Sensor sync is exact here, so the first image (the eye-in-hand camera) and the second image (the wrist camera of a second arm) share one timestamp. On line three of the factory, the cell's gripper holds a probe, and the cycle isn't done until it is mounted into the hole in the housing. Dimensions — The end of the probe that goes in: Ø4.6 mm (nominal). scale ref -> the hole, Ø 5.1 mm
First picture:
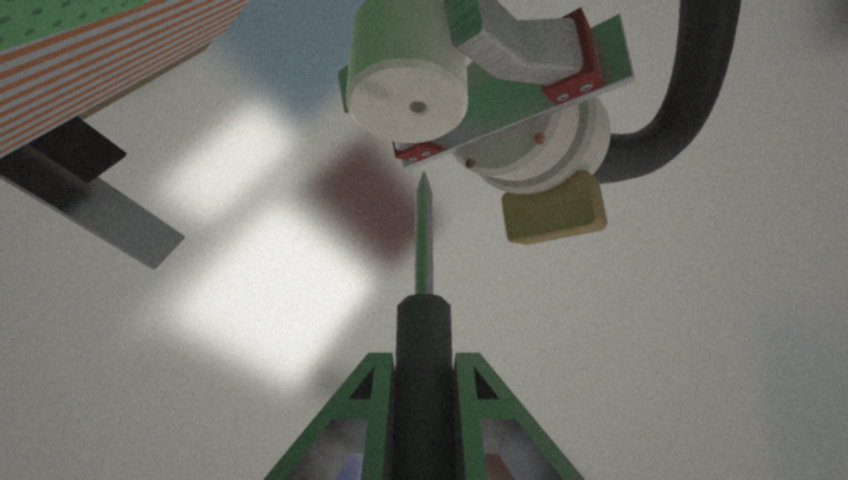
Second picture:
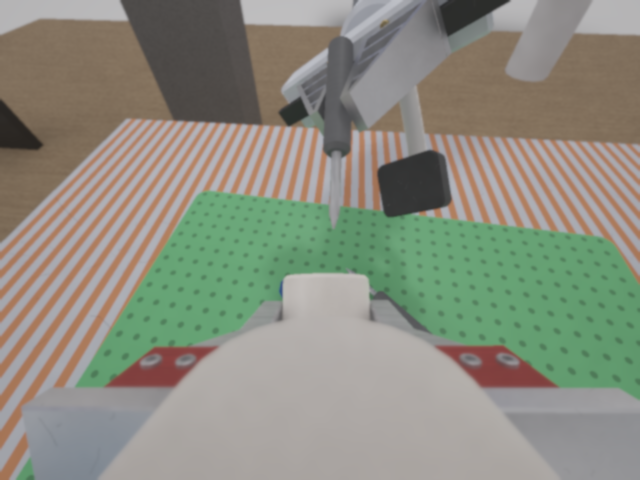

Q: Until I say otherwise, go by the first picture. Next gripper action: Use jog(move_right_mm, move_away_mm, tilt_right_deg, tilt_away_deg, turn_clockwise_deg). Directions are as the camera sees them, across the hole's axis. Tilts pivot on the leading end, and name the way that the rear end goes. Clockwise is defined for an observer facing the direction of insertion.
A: jog(-2.0, -1.6, 0, 4, 0)
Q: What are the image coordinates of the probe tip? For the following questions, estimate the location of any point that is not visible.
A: [424, 171]
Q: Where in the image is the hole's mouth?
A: [417, 109]
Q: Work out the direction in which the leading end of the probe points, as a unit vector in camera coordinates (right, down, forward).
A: [0.00, -0.93, 0.37]
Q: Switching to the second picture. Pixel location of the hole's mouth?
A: [332, 276]
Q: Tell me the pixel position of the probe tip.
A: [333, 229]
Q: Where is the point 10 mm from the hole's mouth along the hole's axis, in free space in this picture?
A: [332, 252]
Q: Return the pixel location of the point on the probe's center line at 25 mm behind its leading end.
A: [335, 174]
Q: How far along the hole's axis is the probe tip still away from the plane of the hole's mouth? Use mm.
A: 19.5 mm
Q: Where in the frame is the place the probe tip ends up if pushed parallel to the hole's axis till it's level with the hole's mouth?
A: [334, 275]
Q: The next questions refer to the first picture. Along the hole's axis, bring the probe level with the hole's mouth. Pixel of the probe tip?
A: [424, 112]
